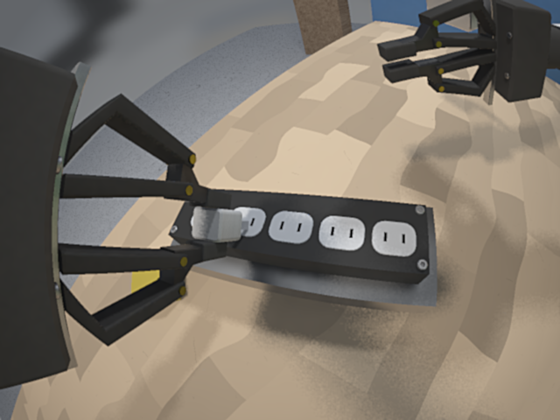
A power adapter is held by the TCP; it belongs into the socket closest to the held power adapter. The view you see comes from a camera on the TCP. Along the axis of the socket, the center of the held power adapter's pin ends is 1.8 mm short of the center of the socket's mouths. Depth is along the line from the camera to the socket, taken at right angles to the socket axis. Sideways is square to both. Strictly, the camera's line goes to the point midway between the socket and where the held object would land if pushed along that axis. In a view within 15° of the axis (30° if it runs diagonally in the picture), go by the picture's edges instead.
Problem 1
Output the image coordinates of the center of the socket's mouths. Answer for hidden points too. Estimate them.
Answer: (245, 221)
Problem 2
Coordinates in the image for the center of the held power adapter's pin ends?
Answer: (240, 224)
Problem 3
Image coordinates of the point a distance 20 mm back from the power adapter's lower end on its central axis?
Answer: (225, 224)
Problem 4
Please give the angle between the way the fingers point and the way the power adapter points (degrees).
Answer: 0
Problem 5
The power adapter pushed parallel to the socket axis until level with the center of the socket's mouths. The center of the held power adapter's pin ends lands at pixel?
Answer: (241, 225)
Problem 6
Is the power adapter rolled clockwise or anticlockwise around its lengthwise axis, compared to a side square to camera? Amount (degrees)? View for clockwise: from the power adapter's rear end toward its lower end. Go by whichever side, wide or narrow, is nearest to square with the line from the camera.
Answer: 6 deg clockwise
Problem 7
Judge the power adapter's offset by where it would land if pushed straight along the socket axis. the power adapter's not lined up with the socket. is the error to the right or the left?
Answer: to the left
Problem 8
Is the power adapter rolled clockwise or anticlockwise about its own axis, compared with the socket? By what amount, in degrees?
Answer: 0 deg
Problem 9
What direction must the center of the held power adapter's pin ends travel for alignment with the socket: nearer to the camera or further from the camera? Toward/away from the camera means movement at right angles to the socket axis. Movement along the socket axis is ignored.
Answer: Further
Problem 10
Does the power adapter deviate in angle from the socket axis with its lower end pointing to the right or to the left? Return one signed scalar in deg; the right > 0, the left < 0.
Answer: 24
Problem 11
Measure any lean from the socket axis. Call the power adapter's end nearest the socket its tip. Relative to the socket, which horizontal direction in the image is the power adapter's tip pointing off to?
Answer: Right
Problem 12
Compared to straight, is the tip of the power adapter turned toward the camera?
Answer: No
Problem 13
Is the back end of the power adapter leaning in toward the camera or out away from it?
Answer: toward
